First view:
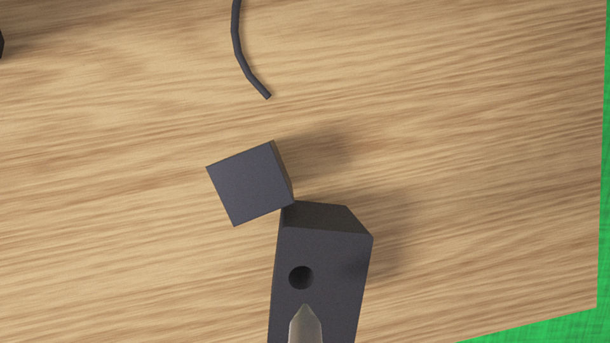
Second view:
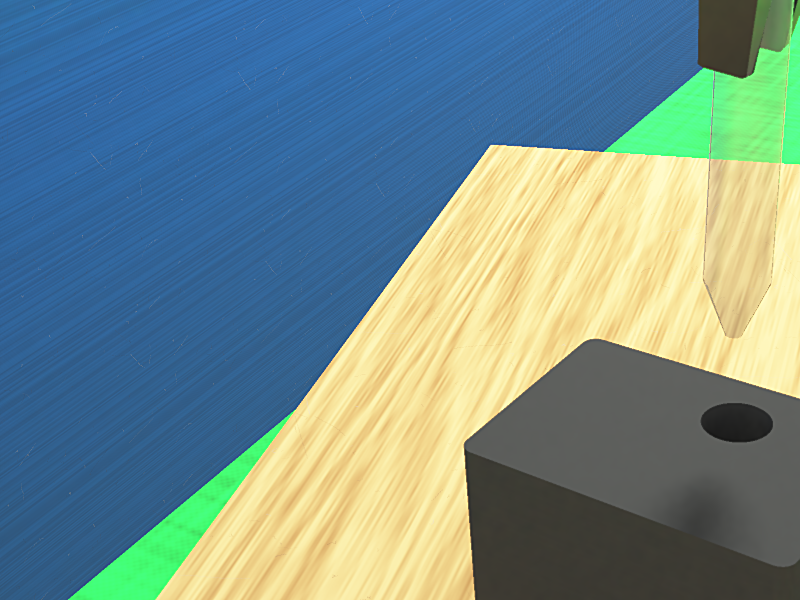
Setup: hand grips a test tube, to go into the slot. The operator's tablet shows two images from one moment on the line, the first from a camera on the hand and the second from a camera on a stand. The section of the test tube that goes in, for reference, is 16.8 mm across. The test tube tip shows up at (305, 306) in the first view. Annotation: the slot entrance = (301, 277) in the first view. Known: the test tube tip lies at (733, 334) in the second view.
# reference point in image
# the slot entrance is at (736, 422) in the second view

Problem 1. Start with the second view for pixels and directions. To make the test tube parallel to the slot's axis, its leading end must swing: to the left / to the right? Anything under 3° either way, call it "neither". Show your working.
Leading end at (733, 334)
50 mm back along its center line: (745, 145)
If it were straight, that would be at (739, 151)
The difference has a component of 5.8 px to the right
At about 4.35 px/mm, that's 5.8 / 4.35 = 1.3 mm
Its tail end leans asin(1.3 / 50) = 1° that way, so its leading end points to the left
Answer: neither

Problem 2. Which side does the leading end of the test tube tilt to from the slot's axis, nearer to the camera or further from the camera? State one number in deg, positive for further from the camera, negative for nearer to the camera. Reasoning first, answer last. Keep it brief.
If it were straight, the test tube would be seen about 59° from end-on
It's seen about 64° from end-on
Its tail end leans 64 - 59 = 5° further from the camera, so its leading end points nearer to the camera
Answer: -5
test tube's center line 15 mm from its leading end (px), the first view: (305, 327)
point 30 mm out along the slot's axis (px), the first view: (305, 308)
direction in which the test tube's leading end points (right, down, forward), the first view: [0.00, -0.16, 0.99]
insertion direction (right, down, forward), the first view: [-0.09, -0.16, 0.98]
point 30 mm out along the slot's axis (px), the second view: (740, 322)
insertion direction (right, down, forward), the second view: [0.08, 0.87, 0.49]
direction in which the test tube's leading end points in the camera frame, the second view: [0.04, 0.91, 0.42]
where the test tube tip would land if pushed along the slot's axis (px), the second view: (730, 421)
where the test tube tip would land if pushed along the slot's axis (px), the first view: (301, 279)

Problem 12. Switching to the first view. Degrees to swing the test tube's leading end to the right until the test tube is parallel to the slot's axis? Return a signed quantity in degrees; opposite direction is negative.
-5
